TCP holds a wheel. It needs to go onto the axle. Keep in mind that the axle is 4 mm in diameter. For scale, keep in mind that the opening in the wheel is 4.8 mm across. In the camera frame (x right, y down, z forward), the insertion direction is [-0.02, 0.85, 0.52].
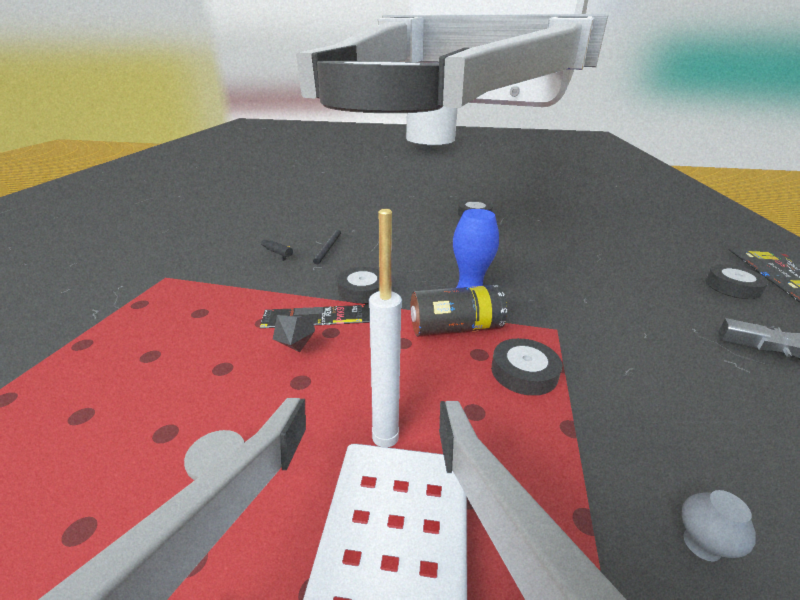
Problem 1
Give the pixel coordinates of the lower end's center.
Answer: (382, 105)
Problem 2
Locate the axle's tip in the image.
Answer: (385, 210)
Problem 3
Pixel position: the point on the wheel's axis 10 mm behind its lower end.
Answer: (382, 63)
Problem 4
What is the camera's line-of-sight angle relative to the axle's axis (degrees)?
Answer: 70.6°
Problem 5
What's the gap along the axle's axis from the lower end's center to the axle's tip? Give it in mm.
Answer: 28.2 mm
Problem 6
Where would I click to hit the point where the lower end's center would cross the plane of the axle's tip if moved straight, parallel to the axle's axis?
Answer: (383, 206)
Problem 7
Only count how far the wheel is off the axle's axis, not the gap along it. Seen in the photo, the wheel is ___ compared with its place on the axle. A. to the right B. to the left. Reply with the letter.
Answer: B
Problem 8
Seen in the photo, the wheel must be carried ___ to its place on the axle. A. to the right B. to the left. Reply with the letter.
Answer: A
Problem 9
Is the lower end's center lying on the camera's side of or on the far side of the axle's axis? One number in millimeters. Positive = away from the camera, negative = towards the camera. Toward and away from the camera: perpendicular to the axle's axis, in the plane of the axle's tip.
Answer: 3.6
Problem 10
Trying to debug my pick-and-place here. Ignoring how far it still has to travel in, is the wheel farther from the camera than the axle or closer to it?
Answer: Farther
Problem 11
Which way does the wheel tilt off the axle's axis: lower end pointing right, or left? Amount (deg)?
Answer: Left, 0.2°
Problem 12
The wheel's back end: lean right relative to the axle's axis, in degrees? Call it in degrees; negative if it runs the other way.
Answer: 0.2
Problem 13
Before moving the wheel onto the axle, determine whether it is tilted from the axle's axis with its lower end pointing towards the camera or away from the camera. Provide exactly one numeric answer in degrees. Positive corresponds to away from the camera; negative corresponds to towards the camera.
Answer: -0.4
